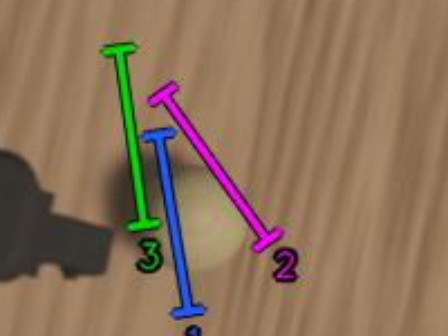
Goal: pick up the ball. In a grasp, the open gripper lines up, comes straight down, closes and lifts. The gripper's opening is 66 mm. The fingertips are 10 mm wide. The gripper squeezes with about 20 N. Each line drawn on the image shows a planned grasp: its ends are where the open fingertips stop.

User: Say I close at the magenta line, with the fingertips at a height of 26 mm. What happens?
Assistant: A finger catches its edge, and pushes it aside.
